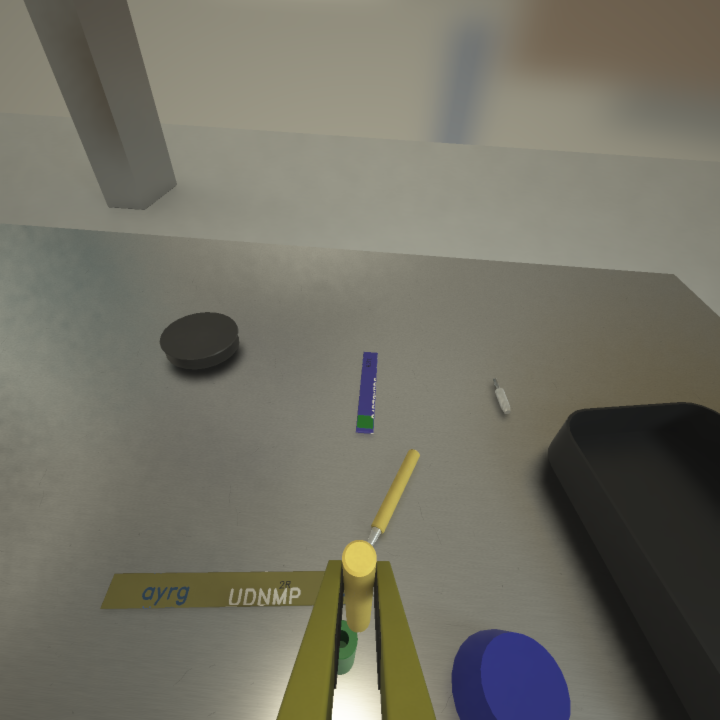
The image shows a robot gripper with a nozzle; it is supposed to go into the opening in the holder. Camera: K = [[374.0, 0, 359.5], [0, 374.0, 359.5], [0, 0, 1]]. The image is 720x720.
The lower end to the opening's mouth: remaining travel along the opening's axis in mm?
Hard to tell when looking along the axis: roughly 1 to 27 mm. A side view would help.

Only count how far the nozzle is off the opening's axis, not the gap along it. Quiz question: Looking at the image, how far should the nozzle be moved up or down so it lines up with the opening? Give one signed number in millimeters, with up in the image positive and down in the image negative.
-0.7 mm

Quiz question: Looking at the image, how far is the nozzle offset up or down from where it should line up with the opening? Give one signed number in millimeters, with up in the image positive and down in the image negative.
+0.7 mm
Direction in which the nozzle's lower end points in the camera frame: [-0.01, 0.73, 0.69]

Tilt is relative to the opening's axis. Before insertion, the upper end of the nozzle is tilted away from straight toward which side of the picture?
Left

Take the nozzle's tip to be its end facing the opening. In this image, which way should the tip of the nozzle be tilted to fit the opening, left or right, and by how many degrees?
Left, 2 degrees
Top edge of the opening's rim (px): (341, 630)
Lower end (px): (358, 631)
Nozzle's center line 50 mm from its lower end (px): (358, 605)
